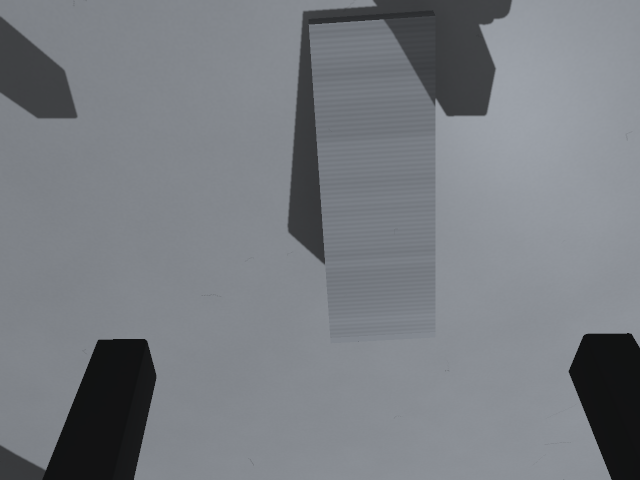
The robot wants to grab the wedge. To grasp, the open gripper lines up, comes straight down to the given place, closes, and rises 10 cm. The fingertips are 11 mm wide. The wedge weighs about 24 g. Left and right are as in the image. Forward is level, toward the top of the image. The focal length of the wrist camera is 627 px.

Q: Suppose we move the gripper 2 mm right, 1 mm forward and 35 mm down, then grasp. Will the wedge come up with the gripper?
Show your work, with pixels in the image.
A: Open fingertips: [189, 235] and [534, 231]
Their height above the table: 17 mm
Way in: clear.
The fingers overlap it by 3 mm from their tips.
Width at the pads: 24 mm
Once gripped, the pads press on it about 5° from head-on.
Weight: about 24 g
Center of mass: [375, 212], 1 mm horizontally from the middle of where it's gripped
The pads can hold that.
Answer: Yes
